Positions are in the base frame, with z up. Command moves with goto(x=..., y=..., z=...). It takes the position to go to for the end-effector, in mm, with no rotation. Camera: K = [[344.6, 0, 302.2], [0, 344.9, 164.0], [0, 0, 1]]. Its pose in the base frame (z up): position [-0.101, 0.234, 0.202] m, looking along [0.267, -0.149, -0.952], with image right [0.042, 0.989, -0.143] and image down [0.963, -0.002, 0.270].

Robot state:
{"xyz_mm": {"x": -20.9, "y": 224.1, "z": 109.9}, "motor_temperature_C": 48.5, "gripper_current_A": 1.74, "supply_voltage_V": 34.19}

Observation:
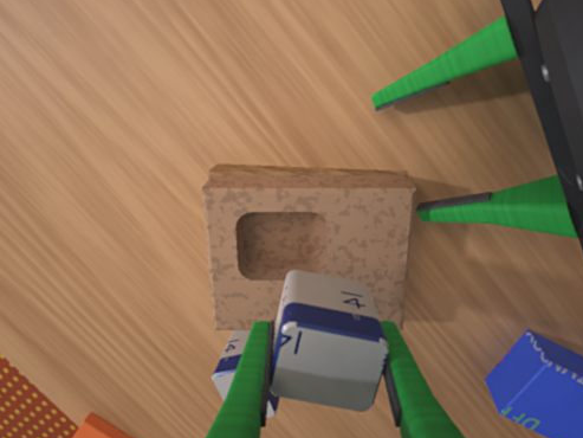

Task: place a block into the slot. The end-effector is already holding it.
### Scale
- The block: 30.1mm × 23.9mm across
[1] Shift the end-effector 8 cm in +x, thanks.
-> goto(x=59.1, y=224.1, z=109.9)
